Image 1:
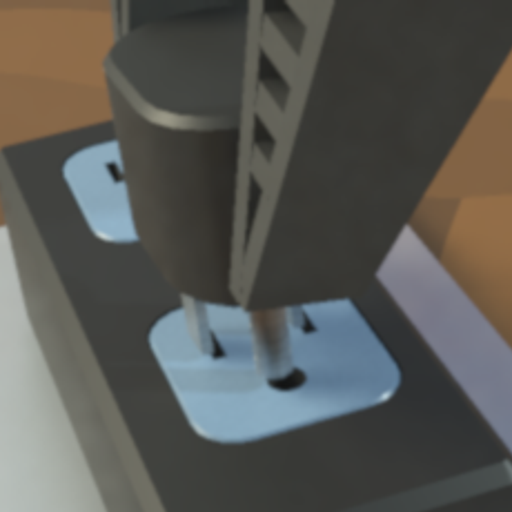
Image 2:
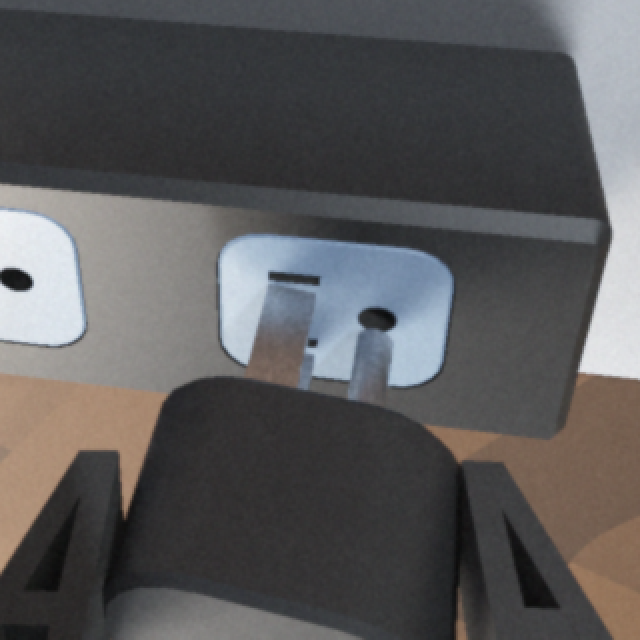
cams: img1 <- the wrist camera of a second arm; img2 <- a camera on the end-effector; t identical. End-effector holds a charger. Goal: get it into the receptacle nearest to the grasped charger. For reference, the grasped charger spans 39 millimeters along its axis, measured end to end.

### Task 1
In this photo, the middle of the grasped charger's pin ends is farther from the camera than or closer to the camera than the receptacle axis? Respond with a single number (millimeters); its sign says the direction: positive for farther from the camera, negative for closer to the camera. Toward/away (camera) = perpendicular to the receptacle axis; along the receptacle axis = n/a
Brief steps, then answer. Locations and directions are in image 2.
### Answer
Image 2: tip at (331, 329), receptacle at (332, 314)
Image 1: tip at (259, 349), receptacle at (270, 353)
Let g be the gap along the axis, d the offset away from image 2's camera, and s the offset to the right in image 2
s ≈ 0.0 mm
In image 2 it looks 1.7 mm out along the axis: 0.8 g + 0.6 d = 1.7
In image 1 it looks -1.5 mm across the axis (right is positive): -0.96 d + 0.29 s = -1.5
Solving: g = 1.0 mm, d = 1.6 mm
Answer: 1.6
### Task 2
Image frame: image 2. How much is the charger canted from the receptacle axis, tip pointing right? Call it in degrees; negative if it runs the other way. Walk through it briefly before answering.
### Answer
Tip at (331, 329)
30 mm back along its center line: (284, 573)
If it were straight, that would be at (314, 578)
The difference has a component of 29.7 px left
At about 9.48 px/mm, that's 29.7 / 9.48 = 3.1 mm
Its tail end leans asin(3.1 / 30) = 6° that way, so its tip points right
Answer: 6
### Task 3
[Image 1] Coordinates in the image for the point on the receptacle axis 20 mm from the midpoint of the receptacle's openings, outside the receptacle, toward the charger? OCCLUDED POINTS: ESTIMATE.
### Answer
(260, 220)
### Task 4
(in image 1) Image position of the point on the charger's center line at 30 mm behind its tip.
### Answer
(230, 130)
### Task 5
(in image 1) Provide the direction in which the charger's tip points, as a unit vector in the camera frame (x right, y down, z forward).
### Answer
[0.14, 0.77, 0.62]
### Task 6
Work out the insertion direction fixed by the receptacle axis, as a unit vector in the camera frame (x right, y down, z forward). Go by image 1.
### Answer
[0.10, 0.71, 0.69]
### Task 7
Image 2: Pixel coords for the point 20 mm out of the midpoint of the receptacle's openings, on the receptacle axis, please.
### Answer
(322, 466)
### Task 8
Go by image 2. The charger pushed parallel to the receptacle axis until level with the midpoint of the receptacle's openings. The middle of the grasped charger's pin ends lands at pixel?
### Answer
(331, 322)
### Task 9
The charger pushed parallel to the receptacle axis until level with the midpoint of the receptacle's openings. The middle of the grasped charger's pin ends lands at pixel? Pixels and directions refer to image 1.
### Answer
(259, 356)
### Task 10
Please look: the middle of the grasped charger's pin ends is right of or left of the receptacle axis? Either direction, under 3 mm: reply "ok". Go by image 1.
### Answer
ok
